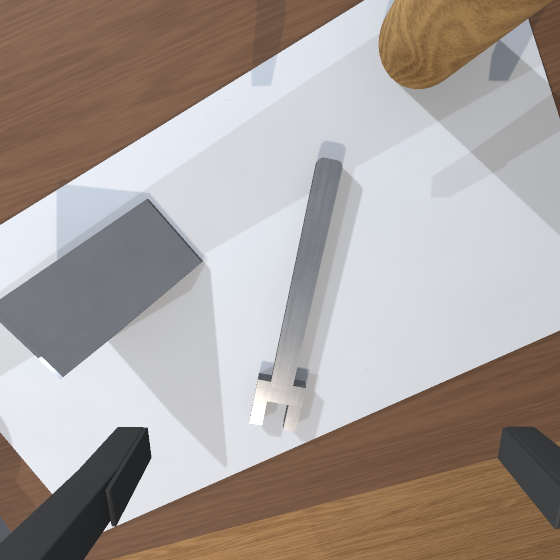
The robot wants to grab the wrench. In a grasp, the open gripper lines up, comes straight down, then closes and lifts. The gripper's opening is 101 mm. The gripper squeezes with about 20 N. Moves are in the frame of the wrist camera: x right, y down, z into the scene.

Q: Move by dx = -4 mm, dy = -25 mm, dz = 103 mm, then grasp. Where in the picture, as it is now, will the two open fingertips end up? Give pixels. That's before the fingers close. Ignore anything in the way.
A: (210, 316) and (379, 315)

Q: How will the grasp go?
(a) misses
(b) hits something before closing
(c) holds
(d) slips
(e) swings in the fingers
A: c

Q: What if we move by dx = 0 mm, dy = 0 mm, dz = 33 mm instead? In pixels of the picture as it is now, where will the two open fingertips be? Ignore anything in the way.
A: (183, 401) and (442, 400)

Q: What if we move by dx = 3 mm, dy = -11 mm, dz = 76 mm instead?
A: (211, 349) and (408, 348)

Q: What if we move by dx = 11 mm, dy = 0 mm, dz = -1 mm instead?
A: (186, 444) and (542, 444)

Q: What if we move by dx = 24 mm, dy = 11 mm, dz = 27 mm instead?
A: (242, 434) and (515, 434)

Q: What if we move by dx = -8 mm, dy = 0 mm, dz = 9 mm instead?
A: (137, 428) and (456, 428)
